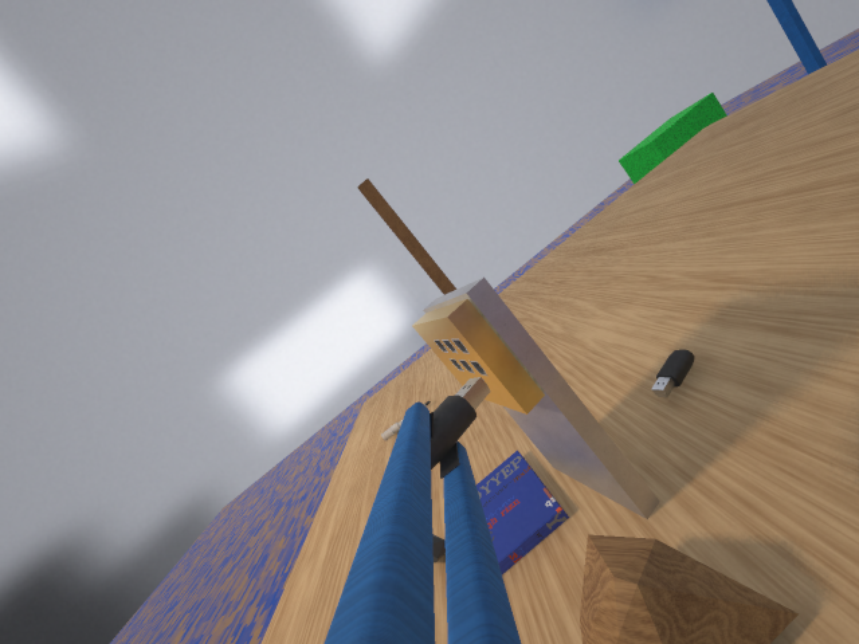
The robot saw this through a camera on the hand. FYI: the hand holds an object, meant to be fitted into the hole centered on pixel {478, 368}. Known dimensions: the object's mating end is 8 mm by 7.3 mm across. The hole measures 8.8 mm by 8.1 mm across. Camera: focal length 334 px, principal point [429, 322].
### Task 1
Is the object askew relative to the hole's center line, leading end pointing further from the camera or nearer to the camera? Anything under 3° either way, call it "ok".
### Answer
Further

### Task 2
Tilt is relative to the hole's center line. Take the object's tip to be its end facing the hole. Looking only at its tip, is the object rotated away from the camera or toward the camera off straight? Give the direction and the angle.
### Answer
Away from the camera, 13°

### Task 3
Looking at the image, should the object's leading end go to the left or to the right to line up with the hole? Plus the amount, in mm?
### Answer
Left, 5.6 mm

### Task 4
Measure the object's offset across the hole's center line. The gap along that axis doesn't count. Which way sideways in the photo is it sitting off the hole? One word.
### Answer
right

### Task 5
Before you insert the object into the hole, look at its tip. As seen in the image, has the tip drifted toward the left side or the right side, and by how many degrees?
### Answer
The left side, 3 degrees

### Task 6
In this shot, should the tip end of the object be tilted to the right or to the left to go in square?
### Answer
It should be tilted to the right.

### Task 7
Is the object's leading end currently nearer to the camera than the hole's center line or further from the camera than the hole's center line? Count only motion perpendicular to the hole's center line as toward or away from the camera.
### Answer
Nearer

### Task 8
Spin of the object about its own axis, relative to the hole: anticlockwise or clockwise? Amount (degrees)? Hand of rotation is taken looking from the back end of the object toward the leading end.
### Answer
Hard to tell from this view: probably between 16° clockwise and 14° anticlockwise. A closer look or another angle would help.

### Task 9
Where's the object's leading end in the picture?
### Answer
[481, 384]

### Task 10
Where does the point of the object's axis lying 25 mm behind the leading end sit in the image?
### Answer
[439, 431]

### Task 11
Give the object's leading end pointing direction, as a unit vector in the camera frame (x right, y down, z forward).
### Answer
[0.66, -0.58, 0.47]

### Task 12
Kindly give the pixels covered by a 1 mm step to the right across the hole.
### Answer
2.1

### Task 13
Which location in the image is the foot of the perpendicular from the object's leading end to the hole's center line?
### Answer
[460, 386]

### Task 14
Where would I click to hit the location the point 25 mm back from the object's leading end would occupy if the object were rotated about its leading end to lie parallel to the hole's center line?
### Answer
[435, 430]

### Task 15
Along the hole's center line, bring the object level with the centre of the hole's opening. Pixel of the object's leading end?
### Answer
[503, 362]

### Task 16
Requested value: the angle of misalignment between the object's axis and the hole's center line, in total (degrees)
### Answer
13°

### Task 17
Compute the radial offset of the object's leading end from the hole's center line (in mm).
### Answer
32.9 mm
